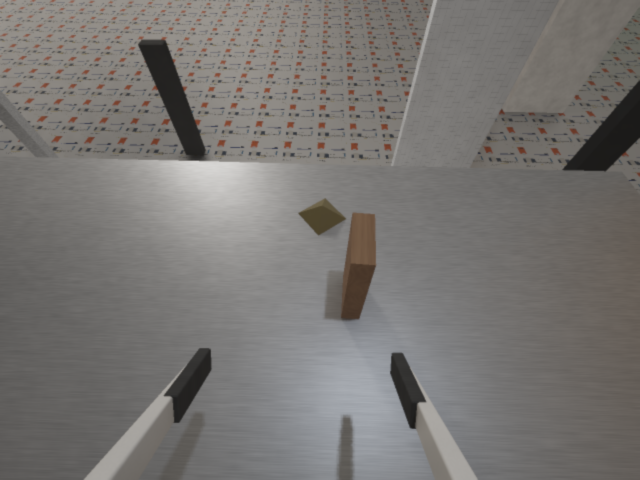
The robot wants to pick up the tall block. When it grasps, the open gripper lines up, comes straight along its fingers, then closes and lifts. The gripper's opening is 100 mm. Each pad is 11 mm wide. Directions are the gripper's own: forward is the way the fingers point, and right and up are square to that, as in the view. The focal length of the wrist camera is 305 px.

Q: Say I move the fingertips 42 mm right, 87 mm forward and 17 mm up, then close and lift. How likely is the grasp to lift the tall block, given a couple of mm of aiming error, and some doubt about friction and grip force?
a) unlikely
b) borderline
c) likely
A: b
